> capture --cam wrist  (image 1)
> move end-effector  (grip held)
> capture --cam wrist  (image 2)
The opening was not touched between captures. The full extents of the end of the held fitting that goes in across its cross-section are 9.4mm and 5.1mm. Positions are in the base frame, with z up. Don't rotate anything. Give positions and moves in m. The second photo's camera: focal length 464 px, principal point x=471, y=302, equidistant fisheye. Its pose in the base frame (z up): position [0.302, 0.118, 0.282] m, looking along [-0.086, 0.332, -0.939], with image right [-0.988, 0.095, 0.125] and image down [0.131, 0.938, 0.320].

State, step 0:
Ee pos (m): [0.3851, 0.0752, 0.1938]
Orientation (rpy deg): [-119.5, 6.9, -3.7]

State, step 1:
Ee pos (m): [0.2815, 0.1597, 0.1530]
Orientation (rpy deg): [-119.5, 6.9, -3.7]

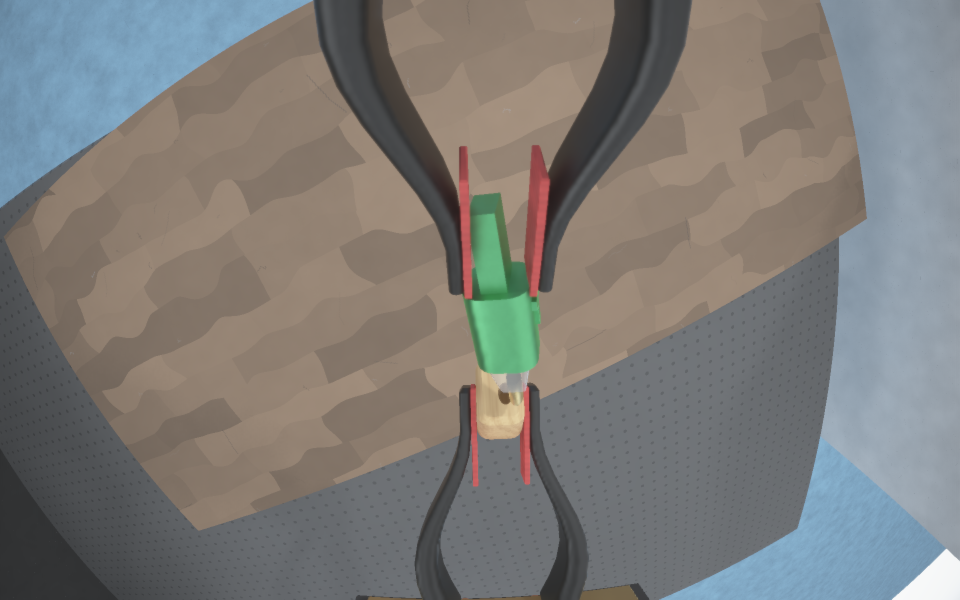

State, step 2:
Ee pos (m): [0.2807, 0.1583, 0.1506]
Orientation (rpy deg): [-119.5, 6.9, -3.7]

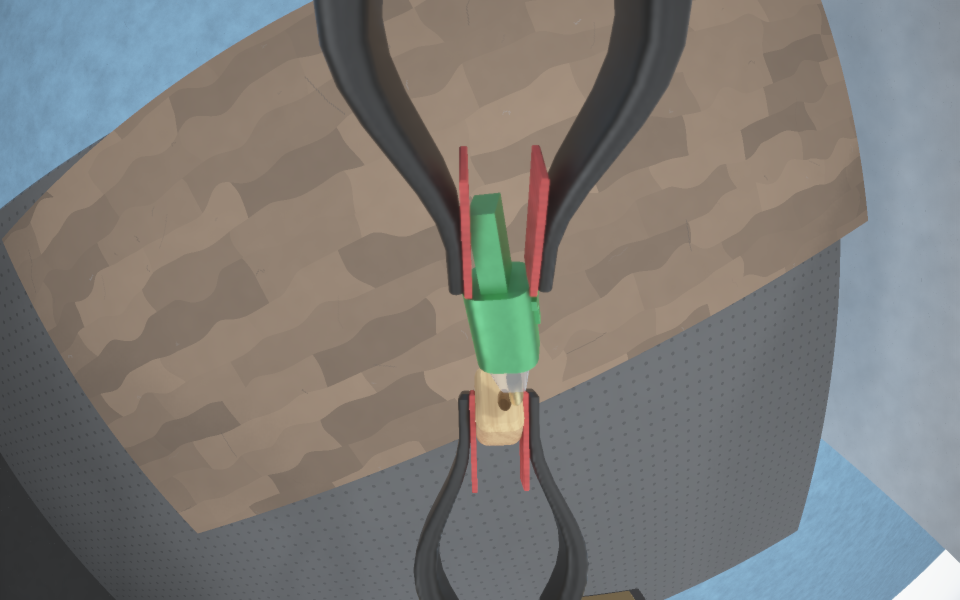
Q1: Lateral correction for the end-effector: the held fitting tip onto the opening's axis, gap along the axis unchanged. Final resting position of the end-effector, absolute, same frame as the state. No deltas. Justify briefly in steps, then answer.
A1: Now at [0.2807, 0.1583, 0.1506]
Move by [0.0035, -0.0022, -0.0036]
x: 0.2807 + 0.0035 = 0.2842
y: 0.1583 - 0.0022 = 0.1561
z: 0.1506 - 0.0036 = 0.1470
Answer: [0.2842, 0.1561, 0.1470]
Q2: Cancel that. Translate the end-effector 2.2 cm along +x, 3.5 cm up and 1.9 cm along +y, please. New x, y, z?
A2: [0.3027, 0.1773, 0.1856]
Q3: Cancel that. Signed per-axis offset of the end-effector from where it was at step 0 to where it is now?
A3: [-0.1044, 0.0831, -0.0432]
